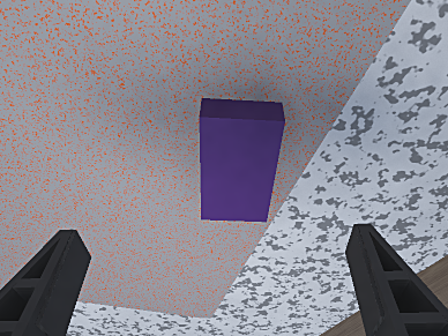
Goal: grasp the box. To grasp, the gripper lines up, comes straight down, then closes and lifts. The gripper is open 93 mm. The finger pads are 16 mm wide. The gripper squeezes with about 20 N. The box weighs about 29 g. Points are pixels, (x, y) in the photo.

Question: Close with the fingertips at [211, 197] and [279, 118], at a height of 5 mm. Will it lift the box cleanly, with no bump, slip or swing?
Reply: No
